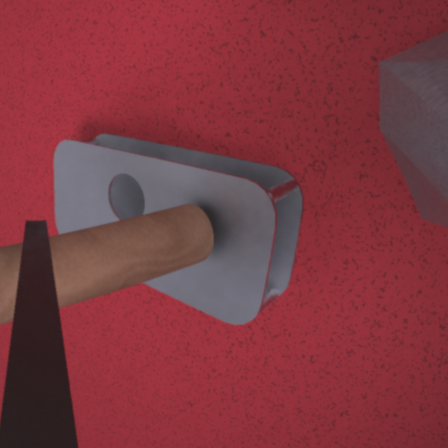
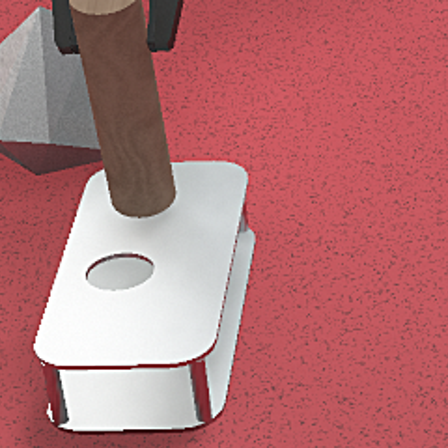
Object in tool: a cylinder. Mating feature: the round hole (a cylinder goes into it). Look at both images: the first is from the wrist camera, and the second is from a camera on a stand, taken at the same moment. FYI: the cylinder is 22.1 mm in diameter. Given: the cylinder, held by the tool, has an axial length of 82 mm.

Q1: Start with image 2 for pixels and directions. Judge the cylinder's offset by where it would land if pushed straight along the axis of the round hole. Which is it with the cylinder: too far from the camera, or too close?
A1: Too far from the camera, 37.8 mm.
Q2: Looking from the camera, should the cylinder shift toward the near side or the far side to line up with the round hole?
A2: Near side
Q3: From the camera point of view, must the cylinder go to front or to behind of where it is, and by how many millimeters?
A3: To front, 37.8 mm
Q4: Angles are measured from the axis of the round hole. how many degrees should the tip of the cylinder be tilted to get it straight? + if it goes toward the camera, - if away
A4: +10°
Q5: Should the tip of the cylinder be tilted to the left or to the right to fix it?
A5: The tip should be tilted to the left.
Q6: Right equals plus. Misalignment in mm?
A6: 11.6 mm
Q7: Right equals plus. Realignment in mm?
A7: -11.6 mm
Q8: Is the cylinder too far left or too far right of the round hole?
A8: right
